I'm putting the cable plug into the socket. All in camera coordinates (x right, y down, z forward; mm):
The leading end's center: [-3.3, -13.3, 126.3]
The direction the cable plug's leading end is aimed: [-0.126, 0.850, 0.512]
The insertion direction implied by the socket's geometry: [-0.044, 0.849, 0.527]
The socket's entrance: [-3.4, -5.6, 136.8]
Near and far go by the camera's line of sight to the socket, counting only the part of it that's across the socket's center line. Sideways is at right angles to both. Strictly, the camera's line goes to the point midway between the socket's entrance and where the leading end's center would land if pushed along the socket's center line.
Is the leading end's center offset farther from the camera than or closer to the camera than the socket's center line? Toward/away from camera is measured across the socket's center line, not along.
closer

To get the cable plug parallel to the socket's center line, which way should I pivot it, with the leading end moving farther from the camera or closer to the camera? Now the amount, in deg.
1 degree farther

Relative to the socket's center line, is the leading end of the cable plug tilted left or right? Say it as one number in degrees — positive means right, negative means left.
-5

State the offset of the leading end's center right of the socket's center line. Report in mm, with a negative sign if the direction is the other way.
-0.5
